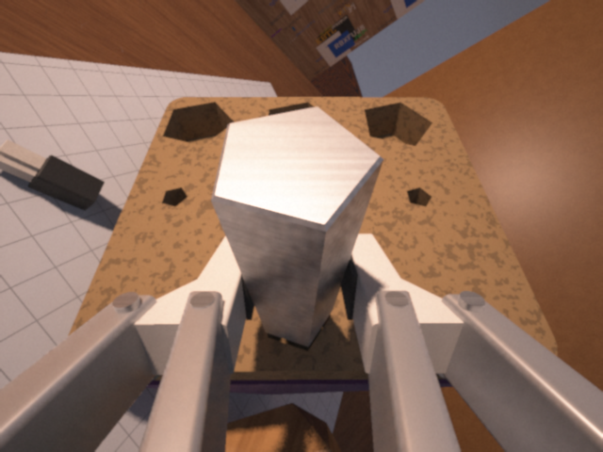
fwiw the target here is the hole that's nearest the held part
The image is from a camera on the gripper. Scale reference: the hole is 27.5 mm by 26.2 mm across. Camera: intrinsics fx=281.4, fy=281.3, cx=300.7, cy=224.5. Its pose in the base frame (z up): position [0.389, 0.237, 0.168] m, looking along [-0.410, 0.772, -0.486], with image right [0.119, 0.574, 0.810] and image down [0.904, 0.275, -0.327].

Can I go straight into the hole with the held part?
Yes. It's lined up and straight, so push it straight in.

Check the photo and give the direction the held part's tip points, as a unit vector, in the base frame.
[0.16, 0.79, -0.59]

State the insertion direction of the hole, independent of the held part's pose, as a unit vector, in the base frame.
[0.16, 0.79, -0.59]
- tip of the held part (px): (296, 310)
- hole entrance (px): (296, 315)
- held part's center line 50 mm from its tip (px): (295, 249)
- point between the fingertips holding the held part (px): (299, 254)
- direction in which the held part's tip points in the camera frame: [-0.01, 0.55, 0.83]
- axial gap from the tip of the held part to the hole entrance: 8.1 mm
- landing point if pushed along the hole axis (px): (296, 316)
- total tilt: 0 deg
